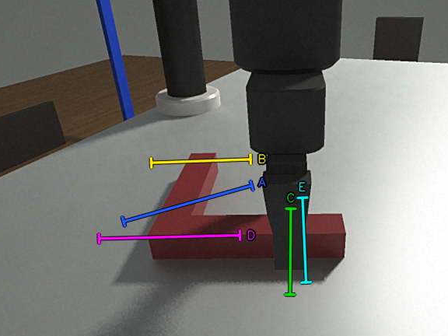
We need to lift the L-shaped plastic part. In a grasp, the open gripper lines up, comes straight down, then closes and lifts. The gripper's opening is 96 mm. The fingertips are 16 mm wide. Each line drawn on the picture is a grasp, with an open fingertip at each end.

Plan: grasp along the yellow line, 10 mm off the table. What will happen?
It's held firmly, and lifts cleanly.
